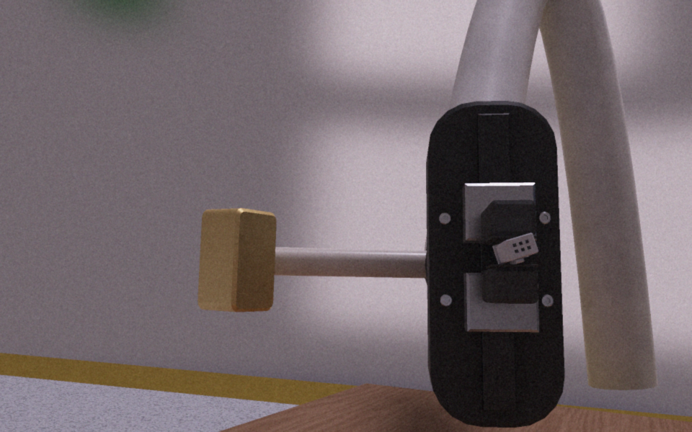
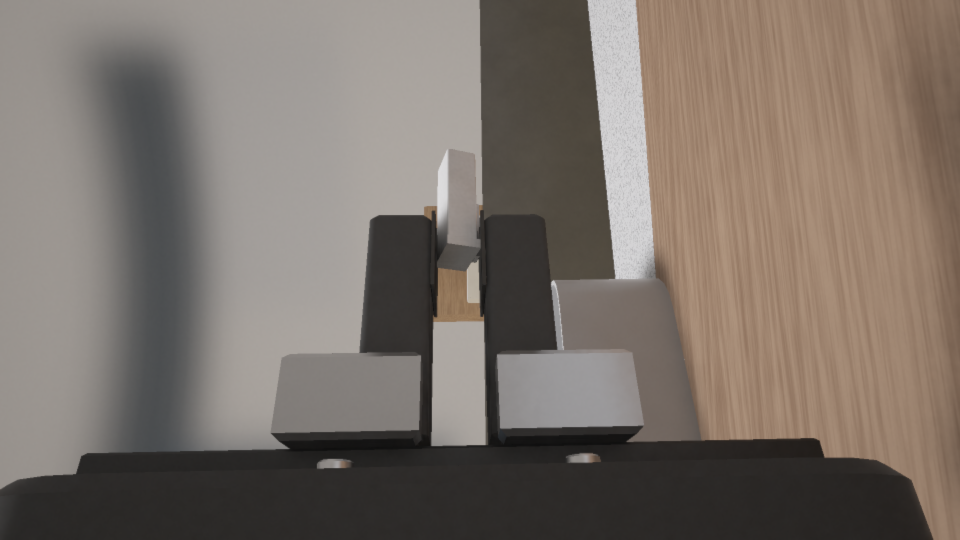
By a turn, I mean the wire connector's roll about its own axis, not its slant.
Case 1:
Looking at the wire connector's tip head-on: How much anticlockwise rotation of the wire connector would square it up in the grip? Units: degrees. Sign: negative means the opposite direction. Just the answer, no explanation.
-16.6
